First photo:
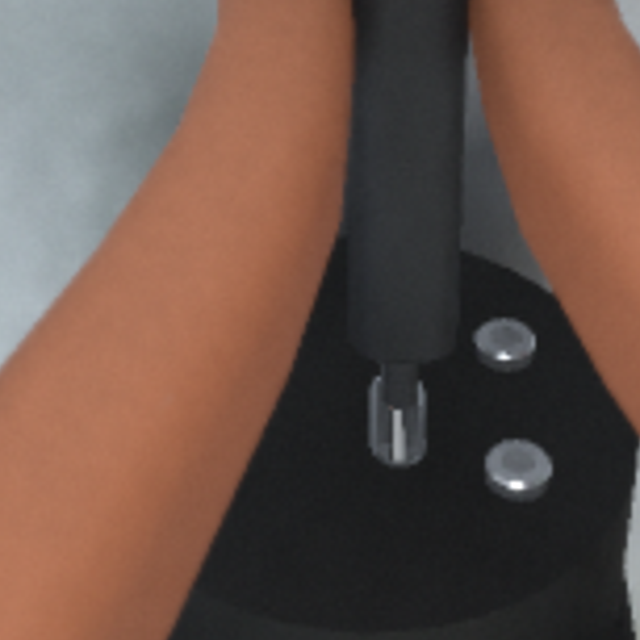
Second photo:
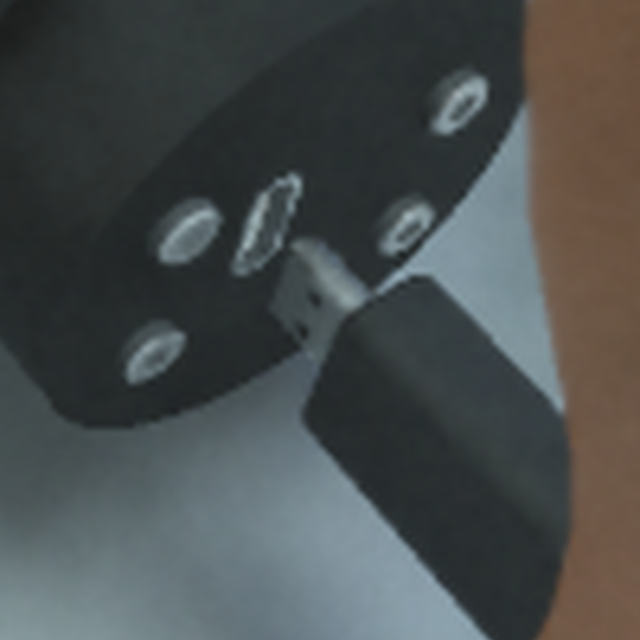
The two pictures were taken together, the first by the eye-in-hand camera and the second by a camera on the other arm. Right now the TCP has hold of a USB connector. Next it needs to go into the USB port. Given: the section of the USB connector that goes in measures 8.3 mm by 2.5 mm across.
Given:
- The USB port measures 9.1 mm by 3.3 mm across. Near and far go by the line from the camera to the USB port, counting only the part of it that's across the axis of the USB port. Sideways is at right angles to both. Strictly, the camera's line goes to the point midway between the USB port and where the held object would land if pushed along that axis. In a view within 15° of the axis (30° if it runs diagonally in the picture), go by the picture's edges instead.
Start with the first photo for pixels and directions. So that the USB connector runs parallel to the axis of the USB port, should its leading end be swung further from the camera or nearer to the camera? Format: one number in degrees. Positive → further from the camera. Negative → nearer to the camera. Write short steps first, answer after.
Leading end at (397, 374)
20 mm back along its center line: (401, 148)
If it were straight, that would be at (404, 154)
The difference has a component of 5.9 px further from the camera
At about 8.55 px/mm, that's 5.9 / 8.55 = 0.7 mm
Its tail end leans asin(0.7 / 20) = 2° that way, so its leading end points nearer to the camera
Final answer: 2

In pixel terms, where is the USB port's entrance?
(397, 418)

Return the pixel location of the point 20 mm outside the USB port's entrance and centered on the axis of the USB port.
(405, 203)

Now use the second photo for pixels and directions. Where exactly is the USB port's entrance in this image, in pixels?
(265, 226)

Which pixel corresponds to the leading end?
(291, 271)

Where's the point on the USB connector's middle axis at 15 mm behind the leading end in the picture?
(444, 441)

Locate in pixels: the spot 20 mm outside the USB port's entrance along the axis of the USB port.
(471, 449)

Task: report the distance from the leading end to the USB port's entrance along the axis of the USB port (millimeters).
3.1

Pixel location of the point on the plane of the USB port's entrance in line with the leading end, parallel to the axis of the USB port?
(261, 239)

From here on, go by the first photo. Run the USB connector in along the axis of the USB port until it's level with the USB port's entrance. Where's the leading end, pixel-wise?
(396, 404)
